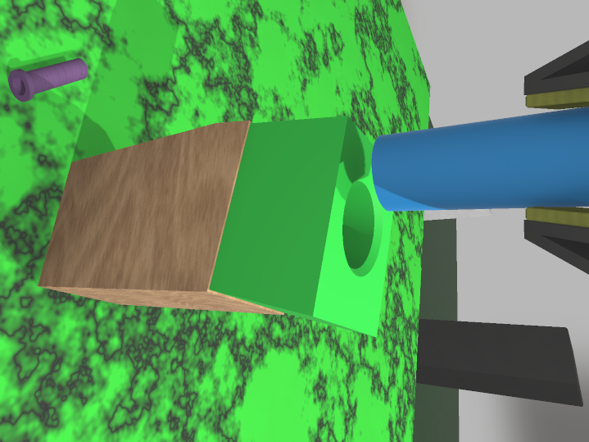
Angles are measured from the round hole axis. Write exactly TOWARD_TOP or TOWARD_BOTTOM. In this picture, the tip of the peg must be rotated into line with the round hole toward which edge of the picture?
TOWARD_TOP

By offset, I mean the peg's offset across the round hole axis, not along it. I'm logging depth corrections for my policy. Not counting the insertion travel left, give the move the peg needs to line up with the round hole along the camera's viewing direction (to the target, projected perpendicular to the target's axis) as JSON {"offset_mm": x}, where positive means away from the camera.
{"offset_mm": 7}

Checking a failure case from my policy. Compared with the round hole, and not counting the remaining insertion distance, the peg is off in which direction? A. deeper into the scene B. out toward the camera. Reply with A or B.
B

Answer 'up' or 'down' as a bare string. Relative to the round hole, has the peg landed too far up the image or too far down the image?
up

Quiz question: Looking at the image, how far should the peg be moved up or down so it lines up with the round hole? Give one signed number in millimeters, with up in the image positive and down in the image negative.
-13 mm
